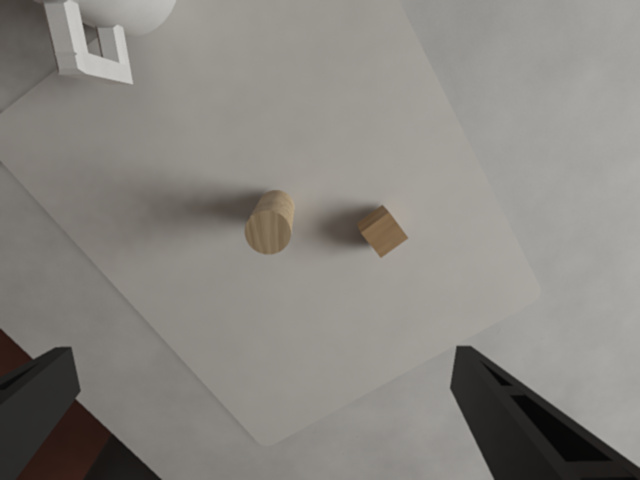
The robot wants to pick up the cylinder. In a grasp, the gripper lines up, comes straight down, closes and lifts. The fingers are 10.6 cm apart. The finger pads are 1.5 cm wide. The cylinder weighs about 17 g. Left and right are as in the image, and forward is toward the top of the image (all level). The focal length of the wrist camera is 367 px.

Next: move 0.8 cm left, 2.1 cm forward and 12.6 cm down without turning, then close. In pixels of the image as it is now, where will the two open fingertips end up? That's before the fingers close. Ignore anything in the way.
[183, 201] and [363, 204]

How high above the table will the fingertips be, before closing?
3.1 cm

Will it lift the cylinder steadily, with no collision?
Yes

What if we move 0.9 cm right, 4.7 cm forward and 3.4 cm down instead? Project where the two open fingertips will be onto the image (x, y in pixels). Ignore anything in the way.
[136, 180] and [455, 185]

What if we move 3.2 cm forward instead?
[50, 261] and [466, 264]

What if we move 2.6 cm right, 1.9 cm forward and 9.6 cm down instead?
[232, 216] and [436, 218]
